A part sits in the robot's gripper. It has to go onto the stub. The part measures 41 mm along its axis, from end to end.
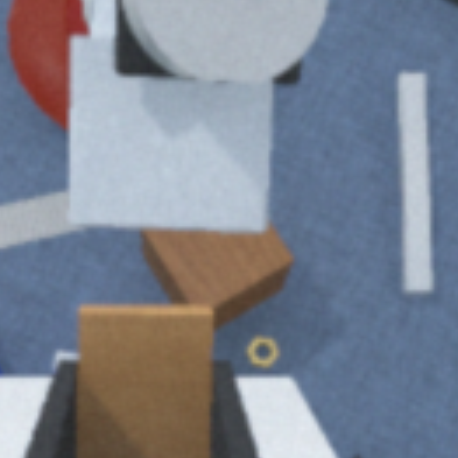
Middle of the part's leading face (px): x=170, y=223
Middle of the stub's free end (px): x=146, y=309
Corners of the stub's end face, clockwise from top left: x=80, y=305, x=211, y=306, x=213, y=314, x=78, y=313
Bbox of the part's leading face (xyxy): [67, 214, 266, 233]
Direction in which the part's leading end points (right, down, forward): [-0.05, 0.99, 0.14]
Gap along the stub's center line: 7 mm
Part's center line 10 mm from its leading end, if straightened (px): x=172, y=114
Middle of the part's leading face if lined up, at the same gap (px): x=148, y=229
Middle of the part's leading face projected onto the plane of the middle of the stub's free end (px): x=168, y=301
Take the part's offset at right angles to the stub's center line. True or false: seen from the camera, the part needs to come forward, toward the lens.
True
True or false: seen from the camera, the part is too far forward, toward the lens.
False
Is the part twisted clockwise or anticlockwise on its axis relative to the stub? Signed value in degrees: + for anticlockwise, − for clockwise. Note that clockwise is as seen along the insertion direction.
-4
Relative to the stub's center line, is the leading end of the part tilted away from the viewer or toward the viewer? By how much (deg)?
Toward, 1°
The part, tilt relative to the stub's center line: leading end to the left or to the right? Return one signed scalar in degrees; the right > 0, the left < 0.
0
